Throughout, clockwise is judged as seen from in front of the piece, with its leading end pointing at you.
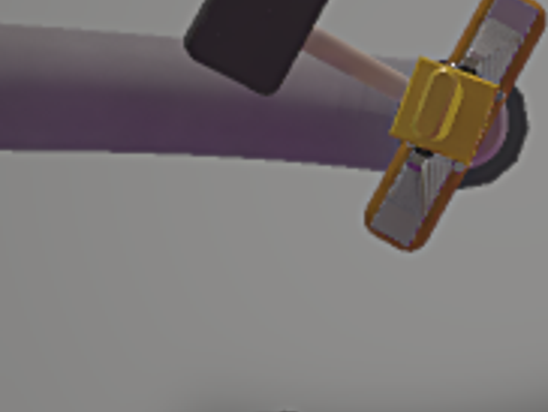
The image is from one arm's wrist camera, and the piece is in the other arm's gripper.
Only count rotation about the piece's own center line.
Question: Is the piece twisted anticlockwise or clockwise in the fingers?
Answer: Anticlockwise
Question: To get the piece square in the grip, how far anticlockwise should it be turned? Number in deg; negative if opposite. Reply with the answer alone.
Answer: -8
